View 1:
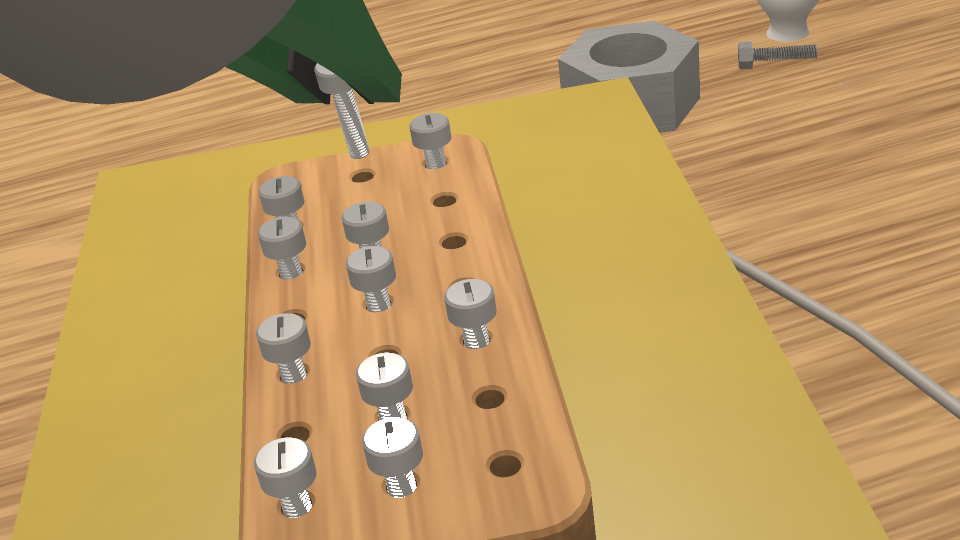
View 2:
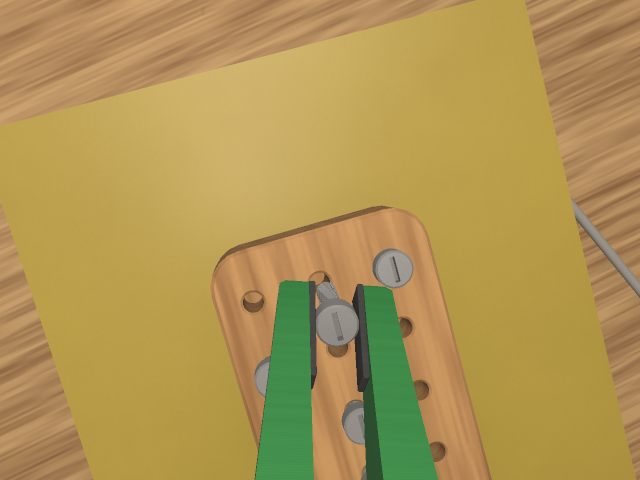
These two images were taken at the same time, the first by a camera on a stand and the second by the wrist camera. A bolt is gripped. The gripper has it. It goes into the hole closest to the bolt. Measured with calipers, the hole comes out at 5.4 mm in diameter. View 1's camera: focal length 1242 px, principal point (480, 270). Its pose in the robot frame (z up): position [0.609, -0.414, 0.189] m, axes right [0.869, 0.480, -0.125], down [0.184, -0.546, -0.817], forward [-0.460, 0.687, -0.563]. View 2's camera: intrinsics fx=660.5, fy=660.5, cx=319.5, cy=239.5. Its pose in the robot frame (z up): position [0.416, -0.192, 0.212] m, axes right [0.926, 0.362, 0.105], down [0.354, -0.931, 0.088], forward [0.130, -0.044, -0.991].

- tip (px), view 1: (359, 153)
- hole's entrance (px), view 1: (362, 175)
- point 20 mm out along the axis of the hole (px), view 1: (346, 101)
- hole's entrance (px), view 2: (320, 283)
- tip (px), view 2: (326, 290)
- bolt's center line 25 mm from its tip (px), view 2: (337, 326)
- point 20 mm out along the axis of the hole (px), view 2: (329, 296)
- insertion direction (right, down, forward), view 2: [-0.11, -0.09, 0.99]
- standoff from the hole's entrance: 6.6 mm
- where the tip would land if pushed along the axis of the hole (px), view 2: (323, 286)
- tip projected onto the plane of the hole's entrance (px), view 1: (364, 177)
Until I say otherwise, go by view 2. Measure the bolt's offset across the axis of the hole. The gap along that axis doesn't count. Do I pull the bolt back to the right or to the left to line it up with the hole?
left
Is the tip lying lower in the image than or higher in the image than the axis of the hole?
lower
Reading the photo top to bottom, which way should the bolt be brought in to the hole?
Toward the top
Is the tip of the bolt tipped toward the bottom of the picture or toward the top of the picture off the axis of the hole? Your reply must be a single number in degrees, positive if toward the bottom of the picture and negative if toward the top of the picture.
-8
